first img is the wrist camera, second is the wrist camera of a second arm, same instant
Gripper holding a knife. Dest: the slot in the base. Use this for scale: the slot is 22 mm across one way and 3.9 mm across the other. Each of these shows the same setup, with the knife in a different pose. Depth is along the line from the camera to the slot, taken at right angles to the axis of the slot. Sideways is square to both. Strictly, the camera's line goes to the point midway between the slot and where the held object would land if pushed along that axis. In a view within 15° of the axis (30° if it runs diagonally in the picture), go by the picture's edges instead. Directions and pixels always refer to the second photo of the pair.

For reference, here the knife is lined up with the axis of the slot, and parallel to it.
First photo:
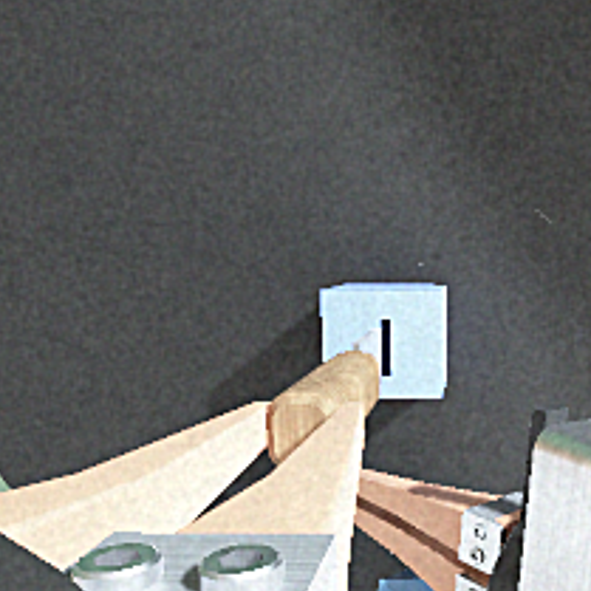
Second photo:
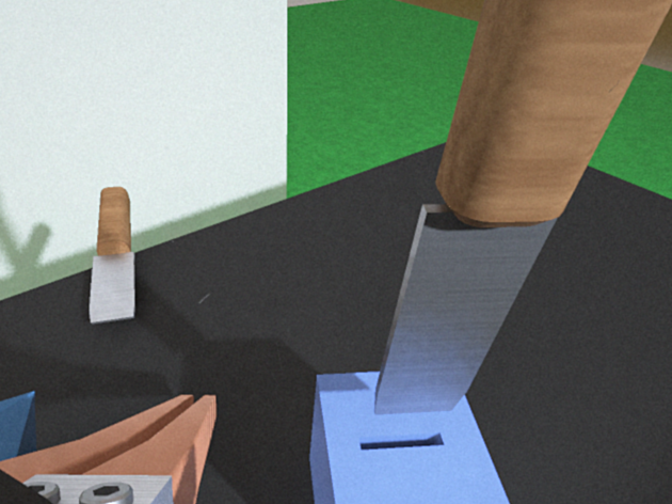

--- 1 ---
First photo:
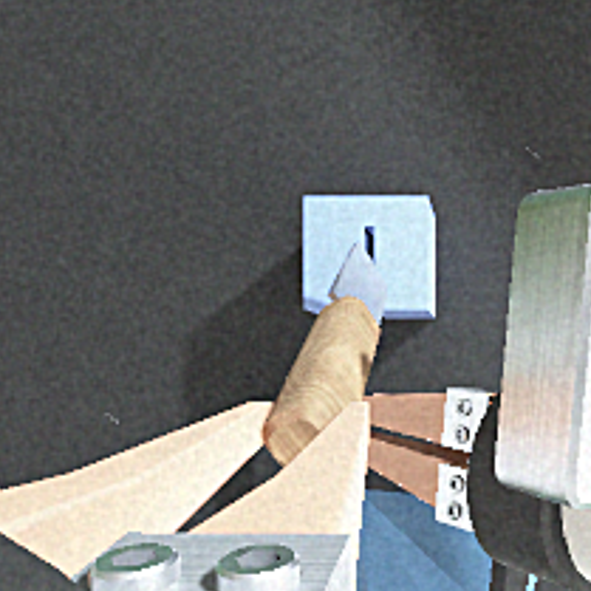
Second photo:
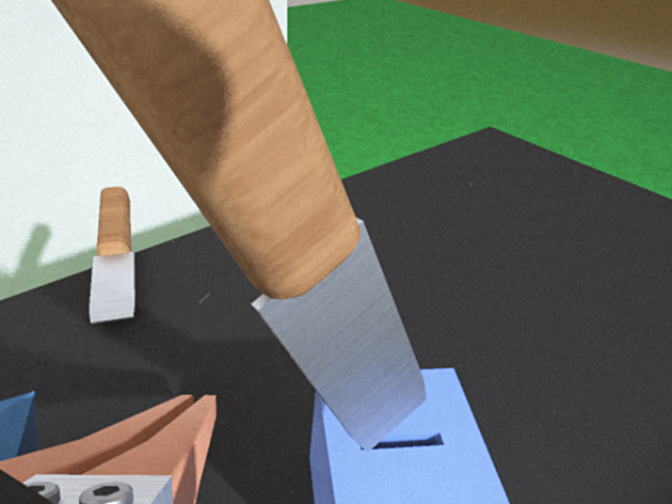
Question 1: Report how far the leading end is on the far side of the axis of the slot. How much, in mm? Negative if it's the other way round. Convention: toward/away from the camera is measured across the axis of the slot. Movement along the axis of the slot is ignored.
-4.9
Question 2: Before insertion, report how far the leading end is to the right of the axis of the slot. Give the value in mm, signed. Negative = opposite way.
-2.6
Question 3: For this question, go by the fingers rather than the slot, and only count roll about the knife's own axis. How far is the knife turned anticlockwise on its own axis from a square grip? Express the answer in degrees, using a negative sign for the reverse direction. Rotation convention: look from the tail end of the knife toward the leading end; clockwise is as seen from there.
+28
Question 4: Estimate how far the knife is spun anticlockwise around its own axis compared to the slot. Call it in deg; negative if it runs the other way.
+29

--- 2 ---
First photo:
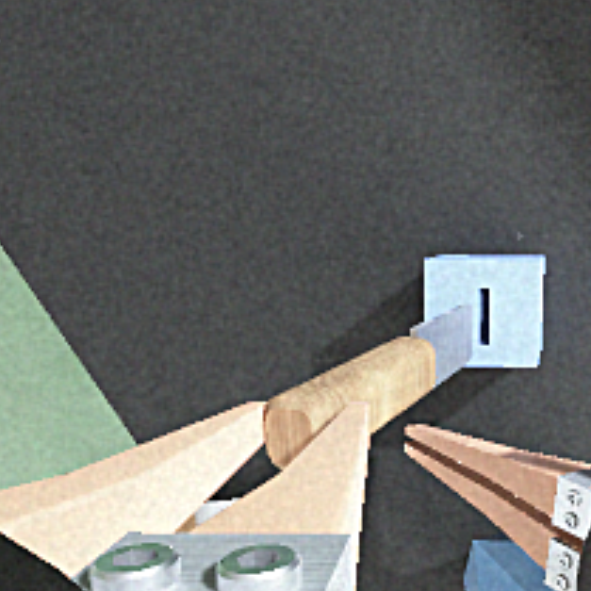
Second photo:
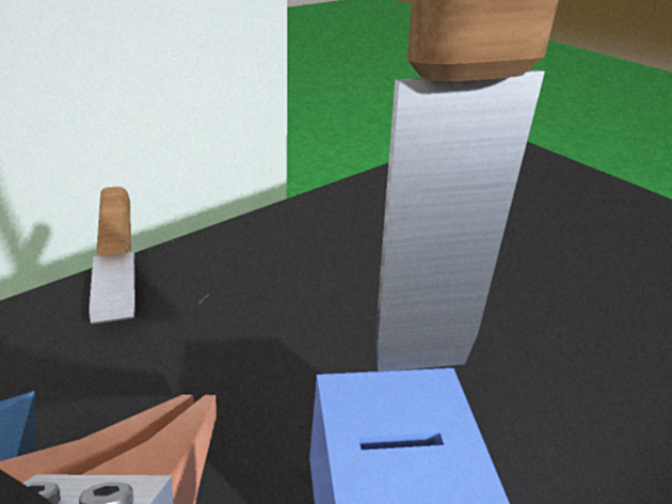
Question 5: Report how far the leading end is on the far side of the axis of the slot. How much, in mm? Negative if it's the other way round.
+0.7
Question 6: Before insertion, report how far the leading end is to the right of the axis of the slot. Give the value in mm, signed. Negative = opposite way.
-1.7
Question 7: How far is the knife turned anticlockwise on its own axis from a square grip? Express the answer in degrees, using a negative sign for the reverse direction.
+1
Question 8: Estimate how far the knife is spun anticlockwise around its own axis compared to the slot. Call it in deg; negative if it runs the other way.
+1
